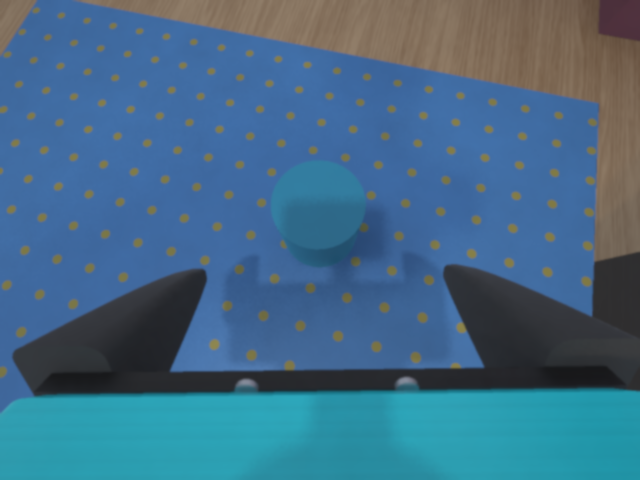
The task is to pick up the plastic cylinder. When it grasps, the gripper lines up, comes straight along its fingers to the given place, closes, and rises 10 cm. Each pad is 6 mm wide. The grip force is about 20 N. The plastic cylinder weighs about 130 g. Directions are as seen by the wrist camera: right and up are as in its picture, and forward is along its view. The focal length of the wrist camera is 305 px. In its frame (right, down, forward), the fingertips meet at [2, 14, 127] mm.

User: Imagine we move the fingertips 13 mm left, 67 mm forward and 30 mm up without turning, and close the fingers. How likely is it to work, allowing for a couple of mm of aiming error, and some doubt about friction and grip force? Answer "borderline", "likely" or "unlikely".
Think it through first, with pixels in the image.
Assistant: Open fingertips: [225, 215] and [380, 212]
Their height above the table: 44 mm
Way in: clear.
The fingers overlap it by 22 mm from their tips.
Width at the pads: 55 mm
Once gripped, the pads press on it head-on.
Weight: about 130 g
Center of mass: [319, 219]
The pads can hold that.
Answer: likely
